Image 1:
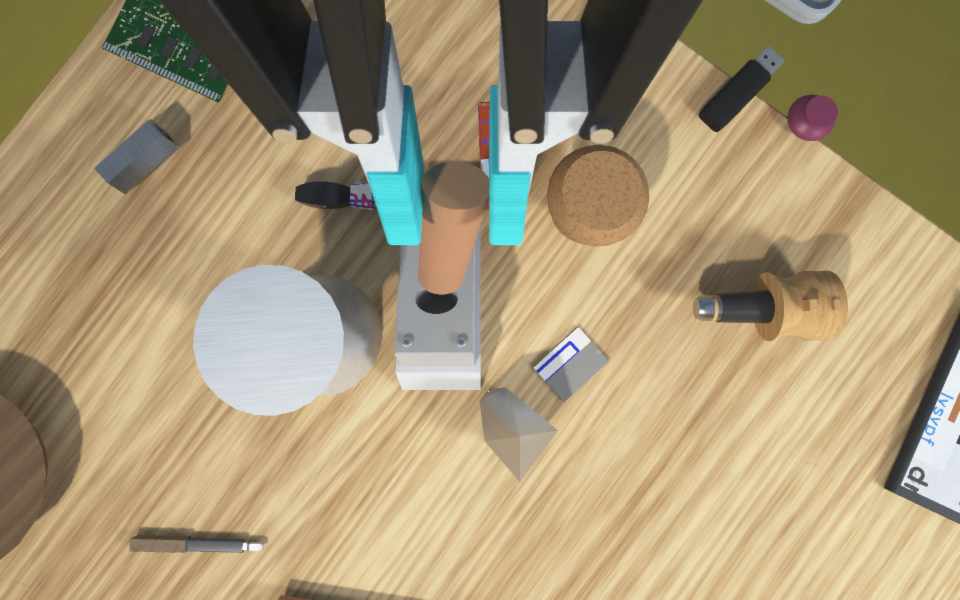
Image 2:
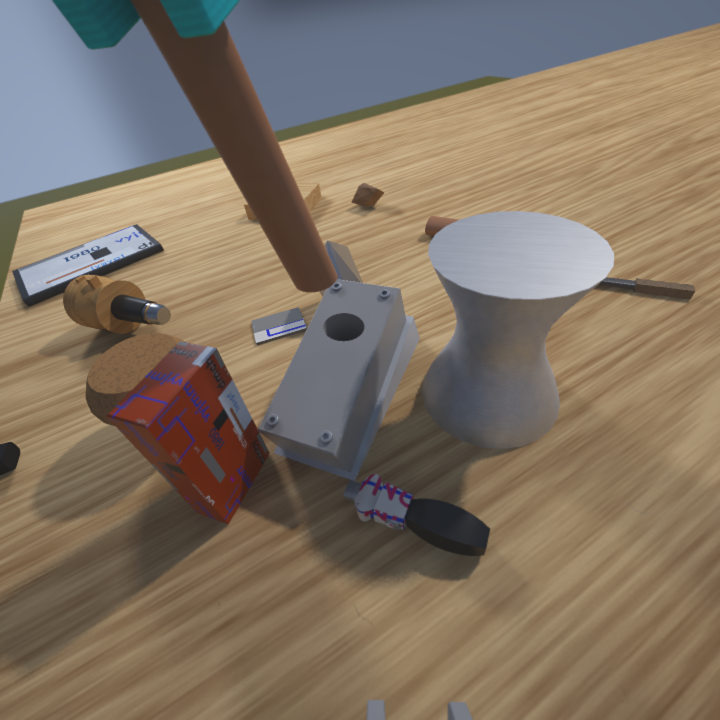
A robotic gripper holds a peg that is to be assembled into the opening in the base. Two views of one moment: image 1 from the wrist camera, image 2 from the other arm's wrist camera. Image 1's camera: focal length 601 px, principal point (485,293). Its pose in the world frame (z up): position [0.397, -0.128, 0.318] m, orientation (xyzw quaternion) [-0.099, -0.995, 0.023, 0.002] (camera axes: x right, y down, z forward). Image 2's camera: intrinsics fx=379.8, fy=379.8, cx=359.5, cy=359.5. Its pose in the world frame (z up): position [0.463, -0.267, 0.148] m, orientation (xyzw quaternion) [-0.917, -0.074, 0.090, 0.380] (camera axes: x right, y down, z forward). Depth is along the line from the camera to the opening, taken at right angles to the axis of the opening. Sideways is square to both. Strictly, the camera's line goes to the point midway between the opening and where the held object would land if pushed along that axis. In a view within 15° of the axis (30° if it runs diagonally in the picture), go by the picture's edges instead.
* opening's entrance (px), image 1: (436,298)
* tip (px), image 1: (440,278)
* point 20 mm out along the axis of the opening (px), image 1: (432,283)
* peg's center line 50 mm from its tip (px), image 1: (447,238)
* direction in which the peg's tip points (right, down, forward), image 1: [-0.12, 0.24, 0.96]
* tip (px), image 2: (315,279)
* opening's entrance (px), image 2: (343,326)
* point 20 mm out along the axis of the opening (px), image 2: (330,298)
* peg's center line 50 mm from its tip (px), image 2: (249,149)
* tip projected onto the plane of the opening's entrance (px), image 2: (336,323)
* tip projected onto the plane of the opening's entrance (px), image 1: (445,300)
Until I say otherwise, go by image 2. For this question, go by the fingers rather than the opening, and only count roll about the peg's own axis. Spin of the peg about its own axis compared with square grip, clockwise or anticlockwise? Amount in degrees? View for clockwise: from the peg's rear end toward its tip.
clockwise, 0.3 degrees
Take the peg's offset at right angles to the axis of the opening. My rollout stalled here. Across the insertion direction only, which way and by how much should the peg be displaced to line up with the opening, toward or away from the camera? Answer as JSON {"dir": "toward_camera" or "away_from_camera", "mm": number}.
{"dir": "toward_camera", "mm": 4}
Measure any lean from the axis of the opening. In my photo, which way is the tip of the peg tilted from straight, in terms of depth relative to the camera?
Toward the camera
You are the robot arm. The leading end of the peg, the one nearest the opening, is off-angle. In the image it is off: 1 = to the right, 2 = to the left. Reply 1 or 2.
1
